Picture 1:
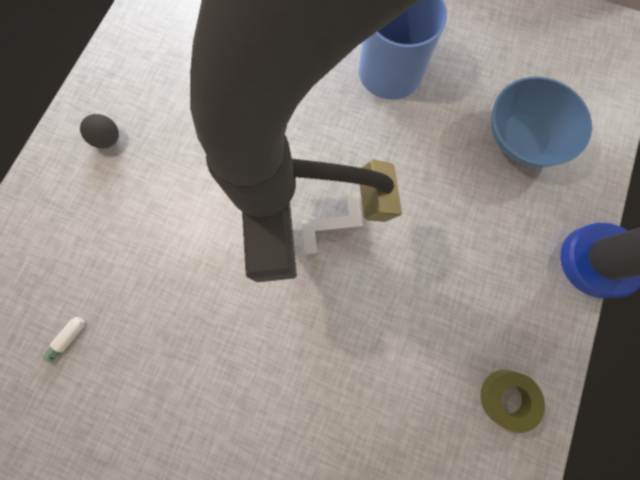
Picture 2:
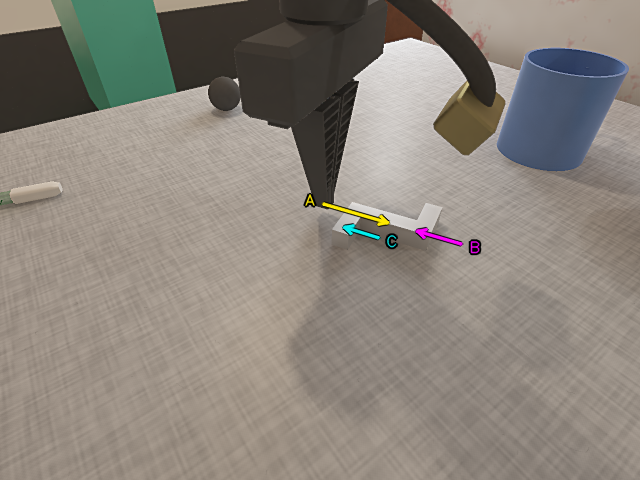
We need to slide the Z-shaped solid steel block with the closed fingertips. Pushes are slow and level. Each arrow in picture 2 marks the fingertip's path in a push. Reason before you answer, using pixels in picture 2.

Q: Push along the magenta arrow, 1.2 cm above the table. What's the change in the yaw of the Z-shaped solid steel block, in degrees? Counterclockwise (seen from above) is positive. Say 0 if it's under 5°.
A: Center of mass: [387, 225]
Path: [460, 243] to [417, 231]
The line of the push goes through the center of mass.
That leaves almost no lever to turn it.
Answer: 0
